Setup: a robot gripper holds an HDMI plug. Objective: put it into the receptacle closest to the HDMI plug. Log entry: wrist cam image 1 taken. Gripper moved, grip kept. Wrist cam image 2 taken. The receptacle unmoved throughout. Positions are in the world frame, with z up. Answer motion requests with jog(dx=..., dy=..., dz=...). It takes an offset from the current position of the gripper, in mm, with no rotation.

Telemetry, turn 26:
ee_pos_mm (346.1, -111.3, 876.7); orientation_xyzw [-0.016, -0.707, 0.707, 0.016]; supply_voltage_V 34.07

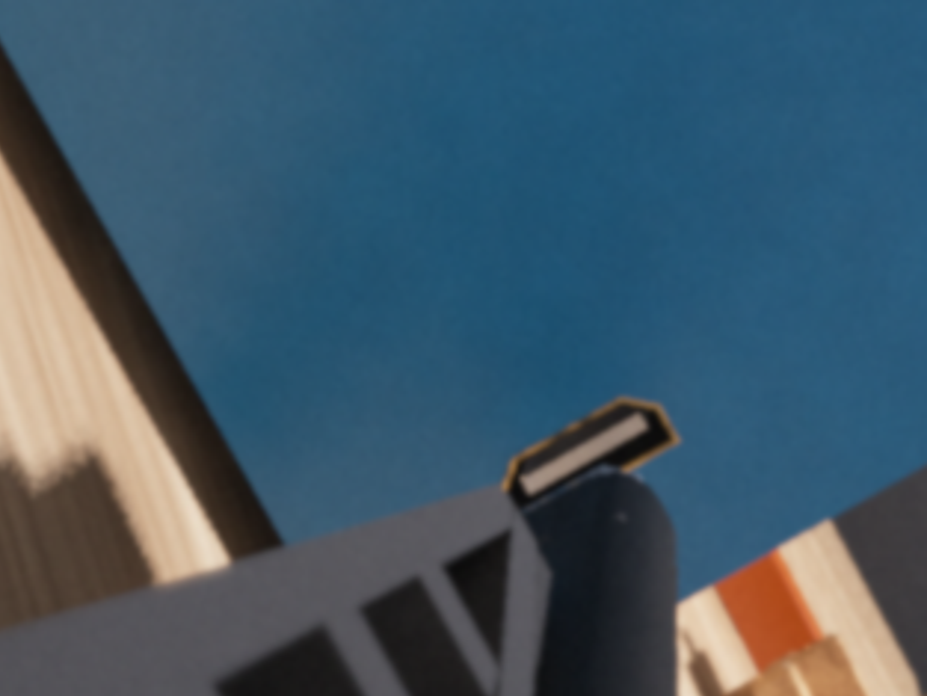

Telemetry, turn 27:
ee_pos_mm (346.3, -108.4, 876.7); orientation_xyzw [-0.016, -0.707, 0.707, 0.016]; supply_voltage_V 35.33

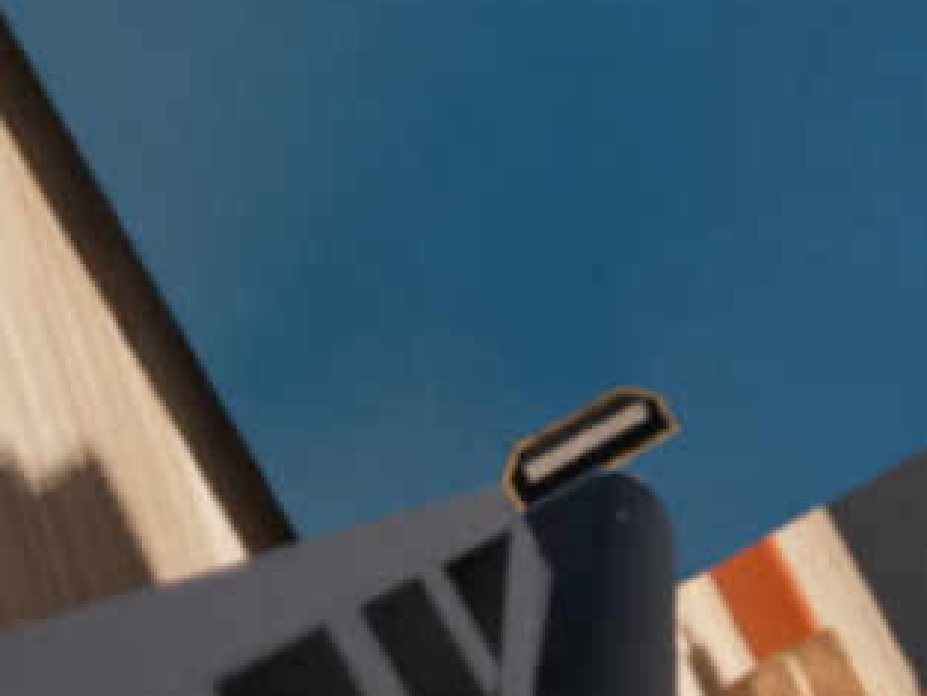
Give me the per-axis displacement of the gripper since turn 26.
(0.2, 2.9, 0.0)
